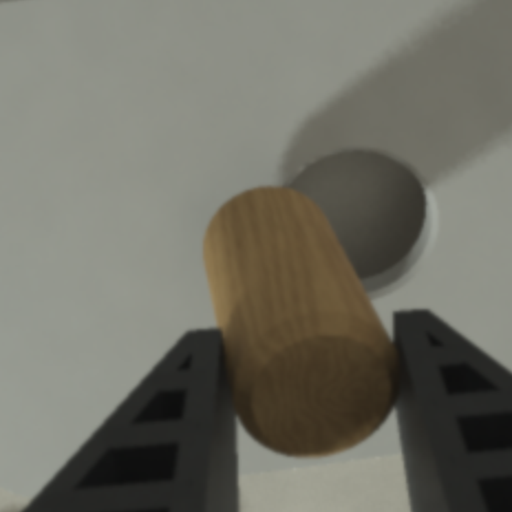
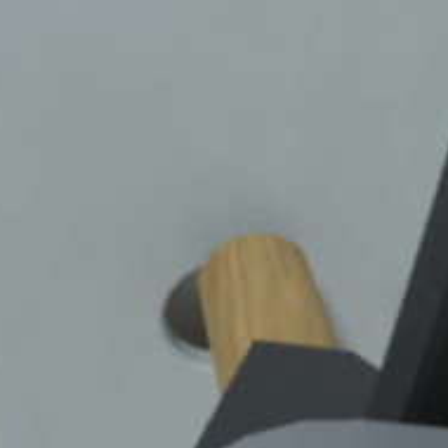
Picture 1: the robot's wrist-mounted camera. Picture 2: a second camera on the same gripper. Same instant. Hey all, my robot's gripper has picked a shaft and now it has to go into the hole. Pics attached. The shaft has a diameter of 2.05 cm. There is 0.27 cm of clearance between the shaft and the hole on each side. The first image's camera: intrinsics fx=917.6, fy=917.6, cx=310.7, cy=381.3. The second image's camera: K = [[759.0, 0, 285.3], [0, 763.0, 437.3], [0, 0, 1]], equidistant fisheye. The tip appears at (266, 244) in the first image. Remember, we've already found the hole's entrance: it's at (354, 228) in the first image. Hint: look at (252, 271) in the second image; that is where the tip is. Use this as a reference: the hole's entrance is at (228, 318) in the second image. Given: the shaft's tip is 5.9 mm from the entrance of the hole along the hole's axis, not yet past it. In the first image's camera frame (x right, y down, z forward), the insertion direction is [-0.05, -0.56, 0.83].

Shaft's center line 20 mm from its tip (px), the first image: (286, 299)
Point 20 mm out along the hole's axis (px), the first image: (366, 286)
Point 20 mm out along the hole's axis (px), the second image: (244, 380)
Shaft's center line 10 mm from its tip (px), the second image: (262, 307)
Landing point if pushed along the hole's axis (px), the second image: (246, 256)
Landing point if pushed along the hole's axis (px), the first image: (266, 228)

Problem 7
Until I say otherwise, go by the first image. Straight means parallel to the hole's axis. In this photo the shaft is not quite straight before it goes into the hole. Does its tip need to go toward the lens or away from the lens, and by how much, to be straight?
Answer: Toward the lens, 2°

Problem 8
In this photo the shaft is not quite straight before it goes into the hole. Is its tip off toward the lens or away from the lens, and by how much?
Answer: Away from the lens, 2°

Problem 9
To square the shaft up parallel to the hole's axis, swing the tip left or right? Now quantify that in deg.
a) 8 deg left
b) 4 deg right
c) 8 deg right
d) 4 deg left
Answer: c

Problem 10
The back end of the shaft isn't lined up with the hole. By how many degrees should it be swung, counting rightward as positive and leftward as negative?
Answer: -8°

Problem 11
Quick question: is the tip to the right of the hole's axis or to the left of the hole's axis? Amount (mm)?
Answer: 14.4 mm left

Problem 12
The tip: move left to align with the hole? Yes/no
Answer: No

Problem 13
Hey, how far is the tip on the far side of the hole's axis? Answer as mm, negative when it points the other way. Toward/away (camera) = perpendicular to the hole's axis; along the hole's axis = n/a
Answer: -1.9
